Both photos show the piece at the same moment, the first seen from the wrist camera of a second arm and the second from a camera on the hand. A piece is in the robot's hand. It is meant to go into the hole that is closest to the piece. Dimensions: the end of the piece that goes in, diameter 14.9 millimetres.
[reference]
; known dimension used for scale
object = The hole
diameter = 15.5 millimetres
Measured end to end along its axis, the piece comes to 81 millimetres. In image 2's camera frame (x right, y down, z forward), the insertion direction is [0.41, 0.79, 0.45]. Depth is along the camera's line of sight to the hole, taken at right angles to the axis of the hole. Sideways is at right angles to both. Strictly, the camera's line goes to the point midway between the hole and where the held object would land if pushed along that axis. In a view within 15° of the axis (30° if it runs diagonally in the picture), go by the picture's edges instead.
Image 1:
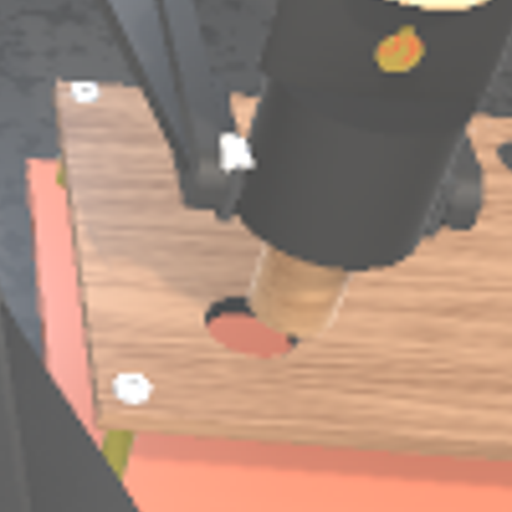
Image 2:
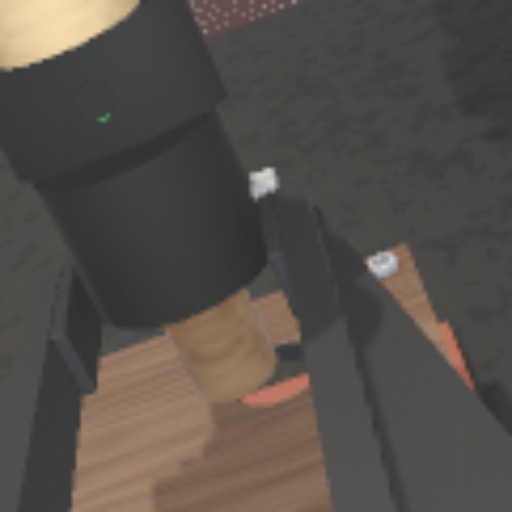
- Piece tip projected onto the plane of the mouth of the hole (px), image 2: x=243, y=390
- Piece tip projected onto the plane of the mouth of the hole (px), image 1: x=285, y=323
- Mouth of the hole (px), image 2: x=276, y=373
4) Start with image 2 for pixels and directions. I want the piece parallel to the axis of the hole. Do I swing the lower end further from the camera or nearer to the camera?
Further
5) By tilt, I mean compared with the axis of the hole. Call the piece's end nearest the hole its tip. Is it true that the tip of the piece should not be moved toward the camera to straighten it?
Yes
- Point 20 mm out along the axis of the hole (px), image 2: x=232, y=280
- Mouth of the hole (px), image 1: x=251, y=326
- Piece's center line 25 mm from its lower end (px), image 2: x=178, y=254
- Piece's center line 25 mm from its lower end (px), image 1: x=332, y=192
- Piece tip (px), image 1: x=290, y=308
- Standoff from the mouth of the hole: 3.3 mm
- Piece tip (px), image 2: x=236, y=375
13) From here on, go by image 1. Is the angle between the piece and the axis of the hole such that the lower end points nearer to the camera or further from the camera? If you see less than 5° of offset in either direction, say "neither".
neither
